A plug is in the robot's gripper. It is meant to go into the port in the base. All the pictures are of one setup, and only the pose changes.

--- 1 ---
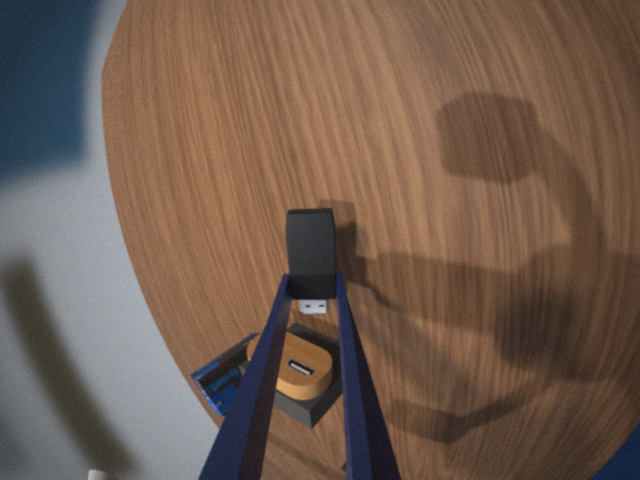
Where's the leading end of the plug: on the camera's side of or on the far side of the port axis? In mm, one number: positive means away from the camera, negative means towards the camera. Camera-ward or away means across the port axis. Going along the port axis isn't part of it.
+13

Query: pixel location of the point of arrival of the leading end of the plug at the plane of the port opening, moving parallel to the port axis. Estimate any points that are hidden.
[317, 348]

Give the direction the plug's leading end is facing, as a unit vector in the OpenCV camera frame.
[0.04, 0.95, 0.32]

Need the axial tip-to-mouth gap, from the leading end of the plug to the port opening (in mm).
25

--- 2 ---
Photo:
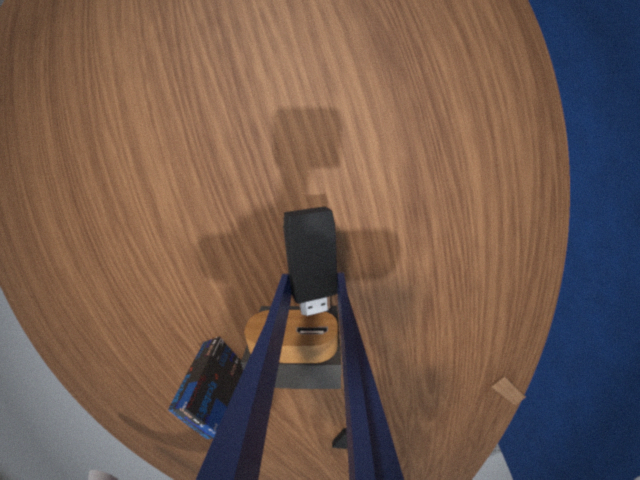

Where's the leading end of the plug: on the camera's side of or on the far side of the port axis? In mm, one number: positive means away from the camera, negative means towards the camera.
+1

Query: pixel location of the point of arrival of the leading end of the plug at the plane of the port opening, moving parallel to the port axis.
[316, 328]

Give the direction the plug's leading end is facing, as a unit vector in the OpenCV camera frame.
[0.06, 0.95, 0.32]

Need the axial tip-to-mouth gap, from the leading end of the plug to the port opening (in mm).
11

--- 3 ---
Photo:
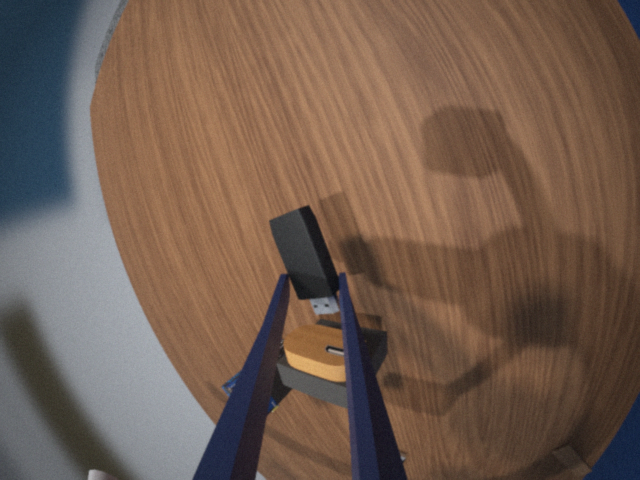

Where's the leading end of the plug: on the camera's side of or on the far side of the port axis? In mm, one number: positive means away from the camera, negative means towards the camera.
-3

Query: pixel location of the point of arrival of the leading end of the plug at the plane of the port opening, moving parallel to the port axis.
[333, 355]

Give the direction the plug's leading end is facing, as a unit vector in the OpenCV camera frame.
[0.35, 0.93, 0.09]

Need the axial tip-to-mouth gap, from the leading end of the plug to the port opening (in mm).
27

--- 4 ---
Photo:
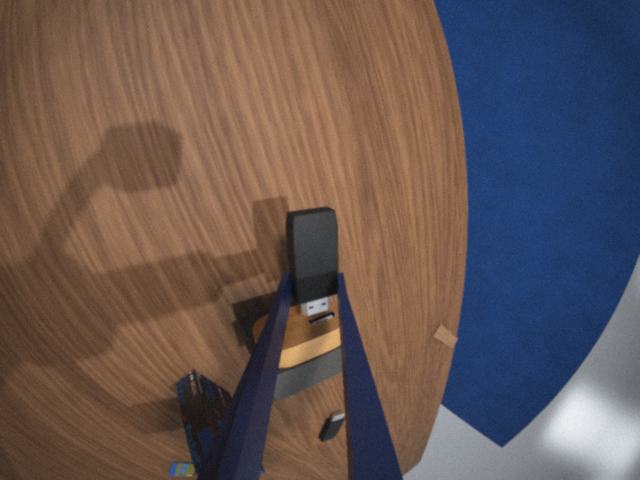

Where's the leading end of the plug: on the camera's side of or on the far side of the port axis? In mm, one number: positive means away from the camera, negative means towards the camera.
-3

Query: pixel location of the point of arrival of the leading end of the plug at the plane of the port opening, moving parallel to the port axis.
[316, 322]

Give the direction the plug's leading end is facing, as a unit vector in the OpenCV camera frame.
[0.04, 0.95, 0.32]

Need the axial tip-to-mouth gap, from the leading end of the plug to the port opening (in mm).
7

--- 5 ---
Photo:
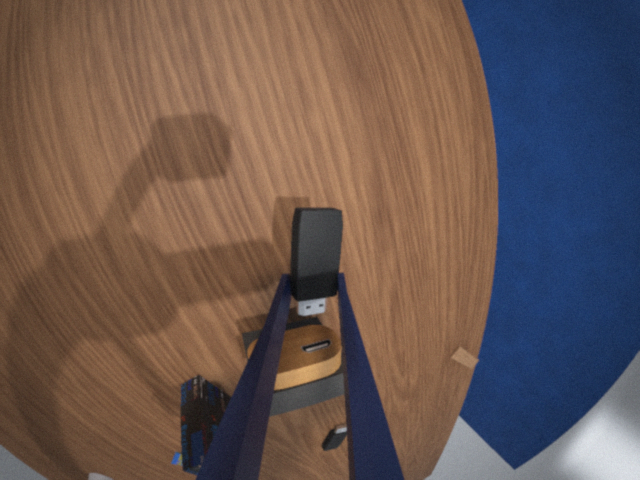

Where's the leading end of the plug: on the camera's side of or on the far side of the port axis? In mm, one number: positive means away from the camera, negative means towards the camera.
+3

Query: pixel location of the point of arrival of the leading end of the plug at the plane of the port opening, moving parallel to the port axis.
[314, 341]

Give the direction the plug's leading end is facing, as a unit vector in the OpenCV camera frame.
[-0.06, 0.97, 0.22]

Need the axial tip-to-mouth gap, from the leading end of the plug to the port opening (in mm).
19

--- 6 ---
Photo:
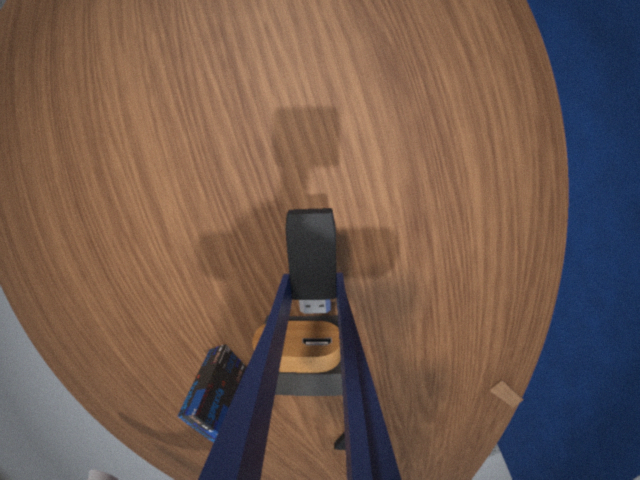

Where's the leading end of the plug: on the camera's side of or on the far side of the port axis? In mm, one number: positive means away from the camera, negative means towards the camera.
0

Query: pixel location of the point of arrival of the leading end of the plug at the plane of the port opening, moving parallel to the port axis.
[317, 341]

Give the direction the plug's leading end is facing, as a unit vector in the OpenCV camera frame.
[0.04, 0.95, 0.32]

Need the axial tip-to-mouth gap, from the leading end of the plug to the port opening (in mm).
20

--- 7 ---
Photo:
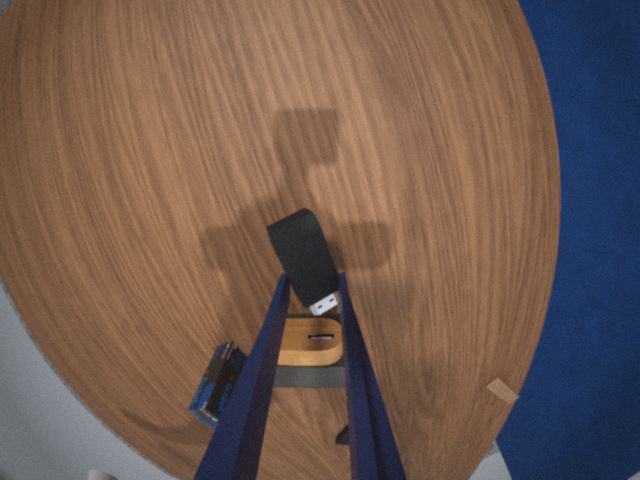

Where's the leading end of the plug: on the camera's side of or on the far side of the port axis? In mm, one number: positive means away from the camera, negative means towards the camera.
-8

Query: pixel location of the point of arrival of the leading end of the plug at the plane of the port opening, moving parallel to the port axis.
[327, 346]

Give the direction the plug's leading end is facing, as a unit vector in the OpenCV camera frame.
[0.32, 0.85, 0.42]

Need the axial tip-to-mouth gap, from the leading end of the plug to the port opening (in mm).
26

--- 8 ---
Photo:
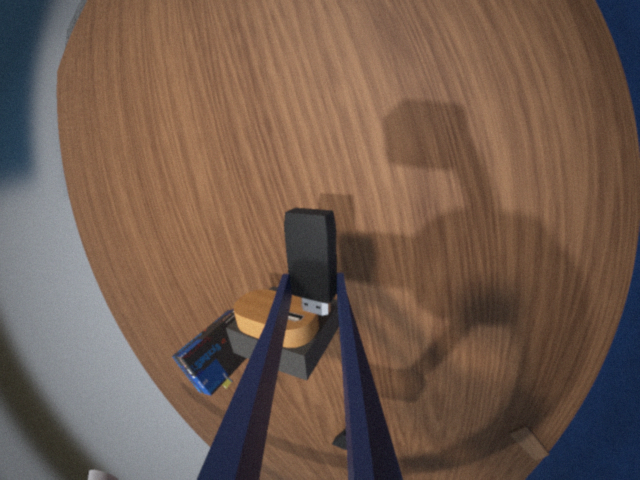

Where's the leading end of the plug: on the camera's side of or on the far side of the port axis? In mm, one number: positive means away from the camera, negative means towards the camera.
-7

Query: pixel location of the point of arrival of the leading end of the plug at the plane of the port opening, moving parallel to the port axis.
[315, 321]

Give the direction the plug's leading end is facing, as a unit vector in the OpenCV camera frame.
[0.04, 0.94, 0.33]

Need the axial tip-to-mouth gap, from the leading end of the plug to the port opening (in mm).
7
